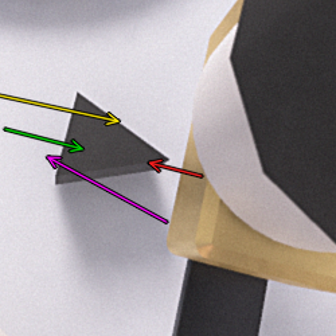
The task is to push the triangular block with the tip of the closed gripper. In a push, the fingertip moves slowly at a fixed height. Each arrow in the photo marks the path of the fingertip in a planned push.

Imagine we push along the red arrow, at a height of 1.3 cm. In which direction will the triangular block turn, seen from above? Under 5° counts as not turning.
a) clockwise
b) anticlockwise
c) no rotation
c
